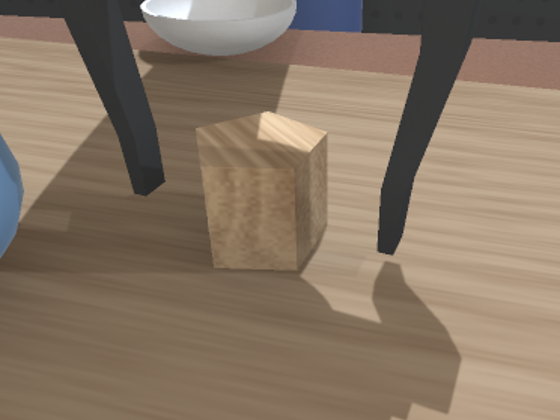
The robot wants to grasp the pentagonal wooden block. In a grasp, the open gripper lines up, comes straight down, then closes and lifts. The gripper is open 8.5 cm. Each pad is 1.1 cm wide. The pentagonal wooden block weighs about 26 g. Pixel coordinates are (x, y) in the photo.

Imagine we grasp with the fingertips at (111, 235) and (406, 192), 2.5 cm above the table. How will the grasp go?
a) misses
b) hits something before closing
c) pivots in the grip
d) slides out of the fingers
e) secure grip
d
